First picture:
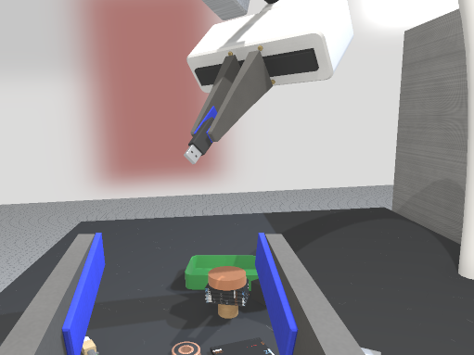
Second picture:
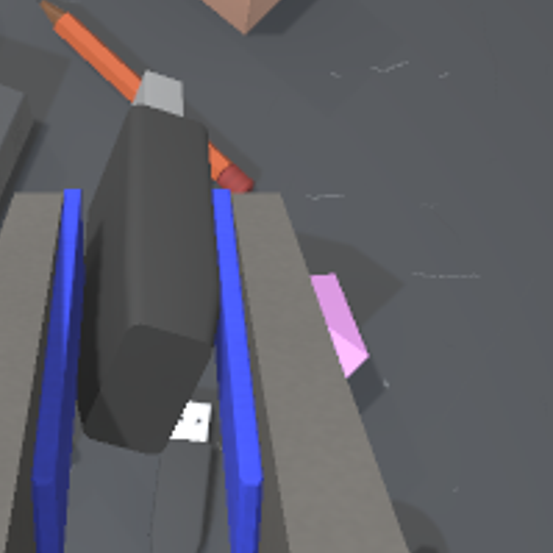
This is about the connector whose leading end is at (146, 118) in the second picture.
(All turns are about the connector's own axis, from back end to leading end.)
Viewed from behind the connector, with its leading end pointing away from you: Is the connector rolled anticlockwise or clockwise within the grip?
Clockwise
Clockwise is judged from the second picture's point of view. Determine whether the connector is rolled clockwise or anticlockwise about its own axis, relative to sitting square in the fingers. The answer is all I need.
Clockwise
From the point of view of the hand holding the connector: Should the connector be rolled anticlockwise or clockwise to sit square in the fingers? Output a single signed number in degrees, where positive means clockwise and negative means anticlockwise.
-20
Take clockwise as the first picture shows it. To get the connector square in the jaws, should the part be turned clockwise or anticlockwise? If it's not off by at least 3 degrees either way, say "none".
Clockwise
